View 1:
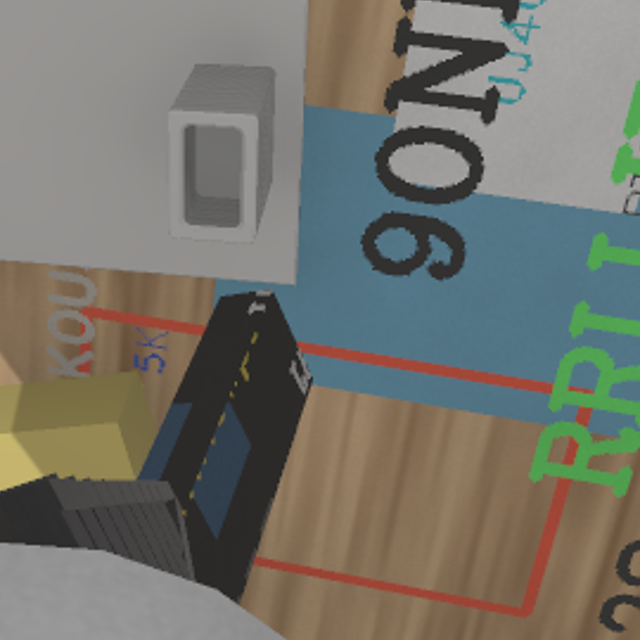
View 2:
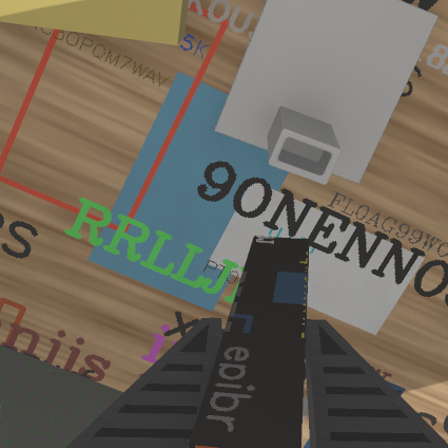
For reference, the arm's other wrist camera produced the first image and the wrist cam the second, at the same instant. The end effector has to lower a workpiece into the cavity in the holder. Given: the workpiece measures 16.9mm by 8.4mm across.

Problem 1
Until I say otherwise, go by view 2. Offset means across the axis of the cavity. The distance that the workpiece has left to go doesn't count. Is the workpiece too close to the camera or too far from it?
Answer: Too far
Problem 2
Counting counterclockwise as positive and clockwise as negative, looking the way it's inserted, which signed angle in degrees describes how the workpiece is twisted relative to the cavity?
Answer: 21°
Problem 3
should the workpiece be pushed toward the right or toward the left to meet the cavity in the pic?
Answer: toward the right
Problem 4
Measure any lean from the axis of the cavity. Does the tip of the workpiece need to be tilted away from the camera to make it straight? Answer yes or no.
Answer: no
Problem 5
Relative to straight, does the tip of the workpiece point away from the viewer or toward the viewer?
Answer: away
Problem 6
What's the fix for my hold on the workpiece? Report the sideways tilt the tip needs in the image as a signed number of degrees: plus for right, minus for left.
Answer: -5°
